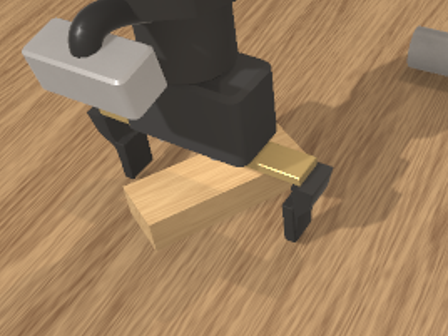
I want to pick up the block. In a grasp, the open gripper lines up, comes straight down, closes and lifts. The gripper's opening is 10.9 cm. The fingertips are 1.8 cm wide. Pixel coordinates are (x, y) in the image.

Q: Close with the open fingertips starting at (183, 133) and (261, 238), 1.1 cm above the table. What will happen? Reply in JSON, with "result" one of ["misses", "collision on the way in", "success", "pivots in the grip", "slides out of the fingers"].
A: {"result": "success"}
